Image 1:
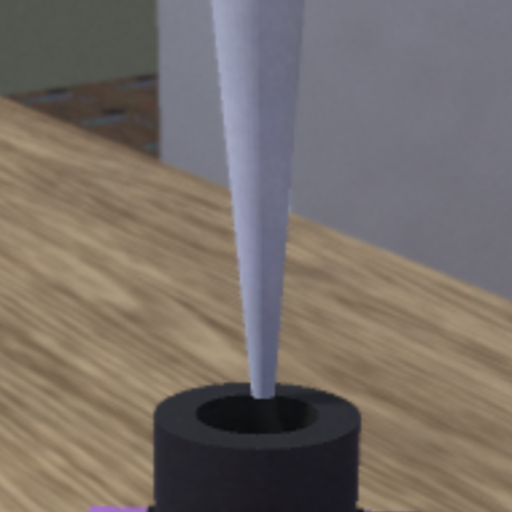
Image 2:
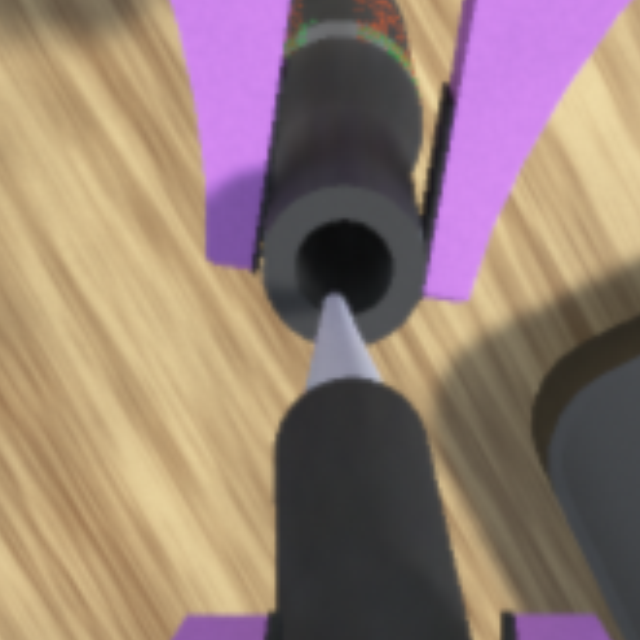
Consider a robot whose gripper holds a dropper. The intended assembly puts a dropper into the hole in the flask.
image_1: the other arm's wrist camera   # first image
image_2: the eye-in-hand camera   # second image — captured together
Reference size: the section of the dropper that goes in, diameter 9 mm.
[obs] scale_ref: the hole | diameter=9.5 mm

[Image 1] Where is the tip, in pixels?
(263, 395)

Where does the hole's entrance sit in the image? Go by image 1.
(257, 413)

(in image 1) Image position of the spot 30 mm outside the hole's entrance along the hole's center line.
(263, 11)

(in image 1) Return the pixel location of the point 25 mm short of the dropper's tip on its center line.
(259, 72)

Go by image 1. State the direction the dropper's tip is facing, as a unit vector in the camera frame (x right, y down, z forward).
[0.01, 0.94, 0.34]

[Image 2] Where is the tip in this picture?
(333, 303)

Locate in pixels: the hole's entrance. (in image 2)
(344, 268)

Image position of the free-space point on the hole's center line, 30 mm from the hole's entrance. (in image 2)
(345, 355)

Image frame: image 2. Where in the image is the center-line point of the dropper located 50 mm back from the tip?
(353, 471)

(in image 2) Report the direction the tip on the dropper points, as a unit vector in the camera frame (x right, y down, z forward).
[-0.07, -0.34, 0.94]

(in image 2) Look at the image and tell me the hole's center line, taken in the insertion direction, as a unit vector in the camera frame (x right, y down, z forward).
[-0.04, -0.34, 0.94]

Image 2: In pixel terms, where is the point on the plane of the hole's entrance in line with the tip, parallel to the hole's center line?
(333, 302)

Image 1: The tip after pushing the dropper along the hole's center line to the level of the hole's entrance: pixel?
(263, 399)

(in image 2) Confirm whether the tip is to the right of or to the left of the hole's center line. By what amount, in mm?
left, 1 mm

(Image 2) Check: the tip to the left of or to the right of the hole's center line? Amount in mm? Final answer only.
left, 1 mm

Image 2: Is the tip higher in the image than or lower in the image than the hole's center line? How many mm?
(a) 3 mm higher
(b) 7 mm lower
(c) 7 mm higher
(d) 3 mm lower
d

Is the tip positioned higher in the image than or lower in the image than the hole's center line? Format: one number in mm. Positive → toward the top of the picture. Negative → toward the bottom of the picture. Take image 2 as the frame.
-3

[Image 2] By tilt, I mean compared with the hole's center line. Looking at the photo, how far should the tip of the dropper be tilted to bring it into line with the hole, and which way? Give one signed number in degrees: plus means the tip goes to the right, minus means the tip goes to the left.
2°

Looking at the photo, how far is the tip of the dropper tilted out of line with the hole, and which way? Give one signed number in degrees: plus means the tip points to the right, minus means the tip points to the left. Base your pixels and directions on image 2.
-2°
